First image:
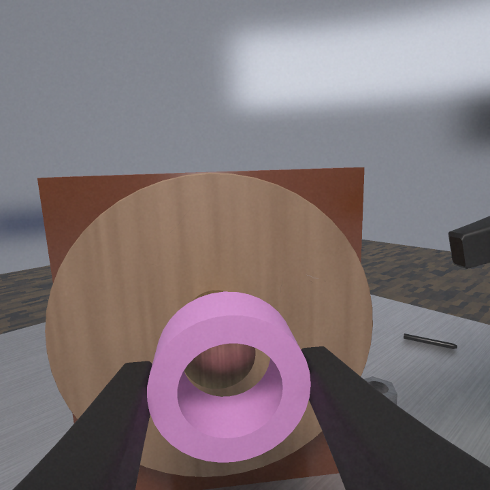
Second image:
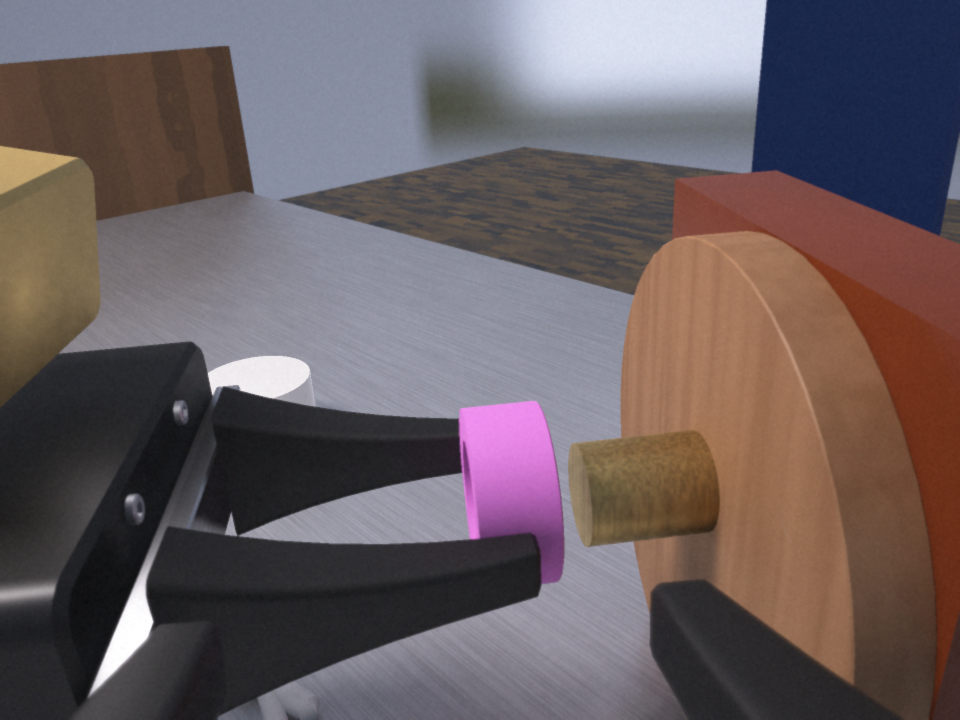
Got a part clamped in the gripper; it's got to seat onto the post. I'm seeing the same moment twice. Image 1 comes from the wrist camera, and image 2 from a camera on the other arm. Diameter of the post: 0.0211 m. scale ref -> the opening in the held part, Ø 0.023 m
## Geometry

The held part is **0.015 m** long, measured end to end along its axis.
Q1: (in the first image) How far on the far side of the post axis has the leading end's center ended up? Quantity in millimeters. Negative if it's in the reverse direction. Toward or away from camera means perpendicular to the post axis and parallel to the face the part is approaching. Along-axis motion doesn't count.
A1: -3.4
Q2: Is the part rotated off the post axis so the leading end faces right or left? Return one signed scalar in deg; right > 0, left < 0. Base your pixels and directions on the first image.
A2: 0
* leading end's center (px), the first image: [226, 356]
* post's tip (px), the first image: [218, 355]
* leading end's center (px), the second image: [545, 489]
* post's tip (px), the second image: [579, 494]
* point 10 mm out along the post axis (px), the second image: [531, 500]
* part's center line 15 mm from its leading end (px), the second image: [470, 498]
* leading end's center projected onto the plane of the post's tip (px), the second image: [581, 485]
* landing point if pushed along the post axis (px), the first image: [225, 343]
